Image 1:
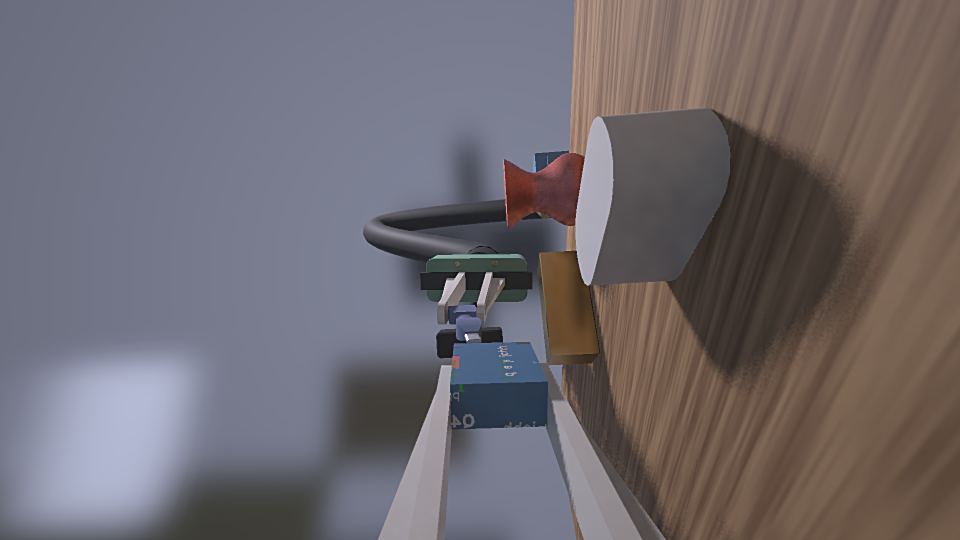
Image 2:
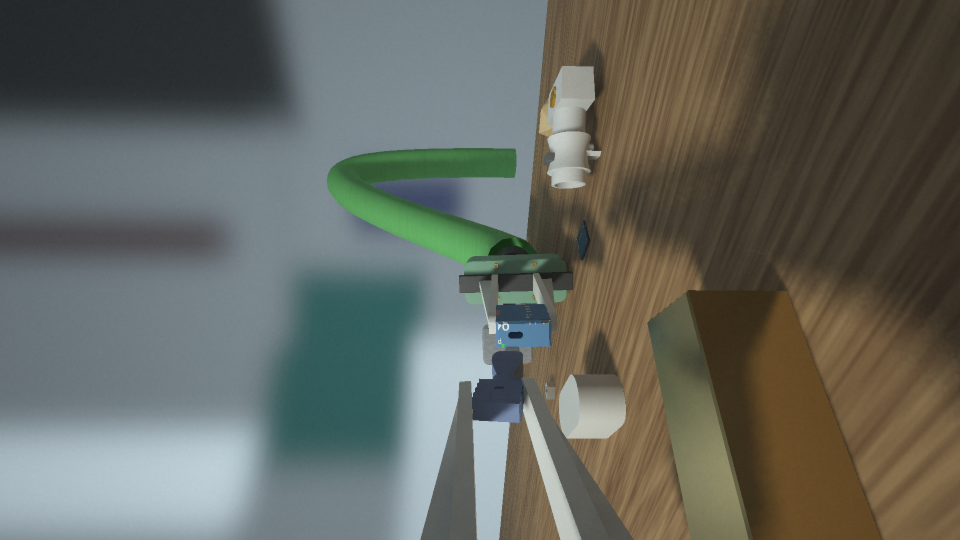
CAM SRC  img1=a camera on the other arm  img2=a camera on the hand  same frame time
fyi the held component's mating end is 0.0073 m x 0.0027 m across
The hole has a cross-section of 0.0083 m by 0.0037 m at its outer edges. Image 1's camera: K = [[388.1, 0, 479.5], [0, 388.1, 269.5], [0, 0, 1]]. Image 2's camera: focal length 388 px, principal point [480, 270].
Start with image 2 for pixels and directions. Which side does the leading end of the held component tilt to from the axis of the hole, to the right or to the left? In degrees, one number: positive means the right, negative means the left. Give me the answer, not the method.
+6

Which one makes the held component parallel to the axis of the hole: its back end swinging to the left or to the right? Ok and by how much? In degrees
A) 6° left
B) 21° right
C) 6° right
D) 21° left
C

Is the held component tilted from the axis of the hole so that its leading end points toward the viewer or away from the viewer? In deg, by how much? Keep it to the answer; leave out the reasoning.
2° away

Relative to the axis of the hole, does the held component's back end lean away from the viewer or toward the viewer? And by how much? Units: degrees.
2° toward

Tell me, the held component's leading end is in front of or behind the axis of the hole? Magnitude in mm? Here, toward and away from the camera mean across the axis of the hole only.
1.6 mm in front

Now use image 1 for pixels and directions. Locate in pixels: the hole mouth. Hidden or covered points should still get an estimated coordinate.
[481, 359]

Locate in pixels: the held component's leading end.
[474, 341]

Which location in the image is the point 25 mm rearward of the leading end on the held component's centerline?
[468, 327]

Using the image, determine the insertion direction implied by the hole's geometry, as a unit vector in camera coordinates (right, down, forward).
[0.03, 0.17, -0.99]

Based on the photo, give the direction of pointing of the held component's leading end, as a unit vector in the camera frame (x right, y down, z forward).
[0.15, 0.13, -0.98]

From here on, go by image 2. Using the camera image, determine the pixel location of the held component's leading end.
[512, 349]

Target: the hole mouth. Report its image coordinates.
[515, 335]

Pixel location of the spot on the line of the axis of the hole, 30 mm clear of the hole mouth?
[518, 355]

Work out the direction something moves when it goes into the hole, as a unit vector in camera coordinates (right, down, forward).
[0.06, -0.17, 0.98]

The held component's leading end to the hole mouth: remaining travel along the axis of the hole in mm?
24.8 mm

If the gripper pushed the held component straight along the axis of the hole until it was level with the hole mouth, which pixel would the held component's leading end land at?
[511, 332]

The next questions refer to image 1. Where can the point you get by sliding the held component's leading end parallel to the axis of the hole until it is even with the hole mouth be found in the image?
[475, 362]

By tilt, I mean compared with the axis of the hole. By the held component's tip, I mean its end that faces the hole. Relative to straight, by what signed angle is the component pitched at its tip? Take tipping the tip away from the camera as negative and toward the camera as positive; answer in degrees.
+2°

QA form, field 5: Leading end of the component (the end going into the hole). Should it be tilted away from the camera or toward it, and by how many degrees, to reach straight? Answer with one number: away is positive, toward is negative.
2°
